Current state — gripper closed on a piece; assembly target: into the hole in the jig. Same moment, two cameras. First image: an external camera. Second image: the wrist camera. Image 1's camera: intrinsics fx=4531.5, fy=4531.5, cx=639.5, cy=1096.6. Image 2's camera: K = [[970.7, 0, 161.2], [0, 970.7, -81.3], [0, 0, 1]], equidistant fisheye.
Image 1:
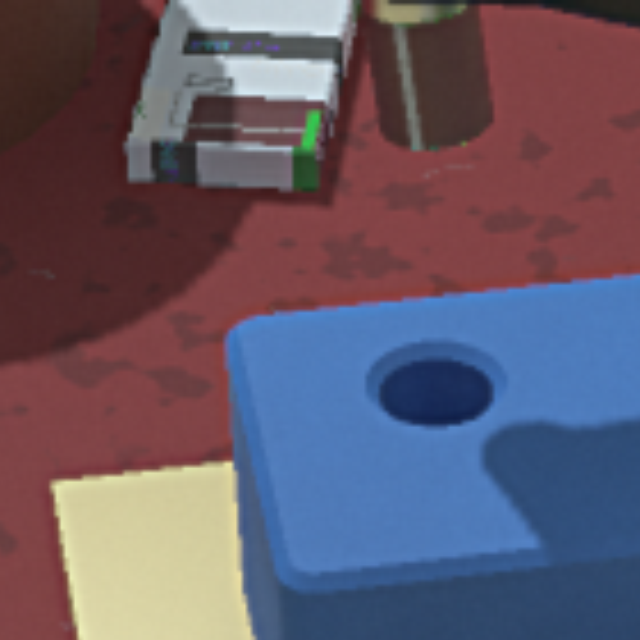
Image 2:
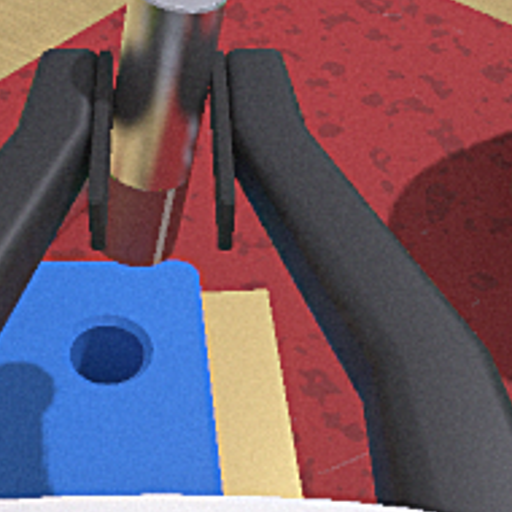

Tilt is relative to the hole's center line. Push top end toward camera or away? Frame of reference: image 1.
toward
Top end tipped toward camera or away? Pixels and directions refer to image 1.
away
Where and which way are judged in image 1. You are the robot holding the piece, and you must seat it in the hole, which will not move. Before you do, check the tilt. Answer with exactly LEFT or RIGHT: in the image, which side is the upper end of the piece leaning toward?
LEFT
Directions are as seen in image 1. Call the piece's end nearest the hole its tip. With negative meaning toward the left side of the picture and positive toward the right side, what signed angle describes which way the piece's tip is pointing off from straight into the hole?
+6°
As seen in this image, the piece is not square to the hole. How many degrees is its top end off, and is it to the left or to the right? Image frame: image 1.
6 degrees, to the left
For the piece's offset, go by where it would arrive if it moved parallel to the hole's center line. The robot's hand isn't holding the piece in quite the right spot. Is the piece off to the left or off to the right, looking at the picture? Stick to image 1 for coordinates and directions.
It's off to the right.
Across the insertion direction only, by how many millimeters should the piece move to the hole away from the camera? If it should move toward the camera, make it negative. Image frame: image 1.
-5.0 mm
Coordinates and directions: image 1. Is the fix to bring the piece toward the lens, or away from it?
Toward the lens, 5.0 mm.
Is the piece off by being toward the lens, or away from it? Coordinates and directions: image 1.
Away from the lens, 5.0 mm.
